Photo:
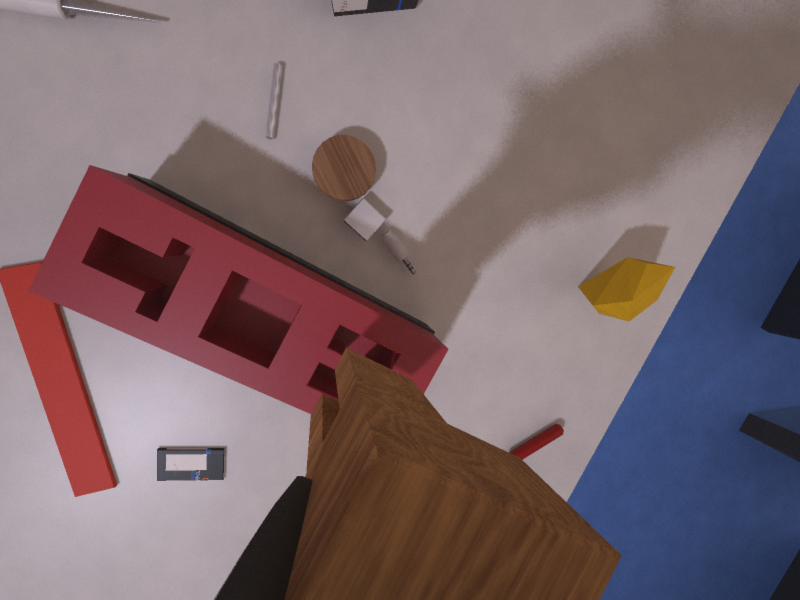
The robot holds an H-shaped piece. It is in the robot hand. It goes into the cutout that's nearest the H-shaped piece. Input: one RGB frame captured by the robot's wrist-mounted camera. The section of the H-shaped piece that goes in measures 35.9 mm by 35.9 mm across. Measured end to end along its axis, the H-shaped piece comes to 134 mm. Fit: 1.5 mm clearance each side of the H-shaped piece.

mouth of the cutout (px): (354, 369)
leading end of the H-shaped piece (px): (362, 397)
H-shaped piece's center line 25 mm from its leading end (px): (367, 415)
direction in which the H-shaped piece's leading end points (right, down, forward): [-0.18, -0.07, 0.98]
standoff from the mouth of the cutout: 39 mm
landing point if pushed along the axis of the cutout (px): (357, 371)
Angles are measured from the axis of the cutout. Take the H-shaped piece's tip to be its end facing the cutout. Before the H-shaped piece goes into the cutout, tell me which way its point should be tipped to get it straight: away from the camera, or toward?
Toward
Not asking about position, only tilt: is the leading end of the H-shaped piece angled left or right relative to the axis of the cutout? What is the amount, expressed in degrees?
2° left
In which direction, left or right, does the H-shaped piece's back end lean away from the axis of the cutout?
right
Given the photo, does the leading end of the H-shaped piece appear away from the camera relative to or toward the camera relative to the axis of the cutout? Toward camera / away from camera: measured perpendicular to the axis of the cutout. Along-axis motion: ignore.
away
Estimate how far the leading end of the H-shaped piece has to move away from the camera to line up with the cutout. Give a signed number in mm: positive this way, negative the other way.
-1
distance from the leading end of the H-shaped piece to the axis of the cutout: 2 mm
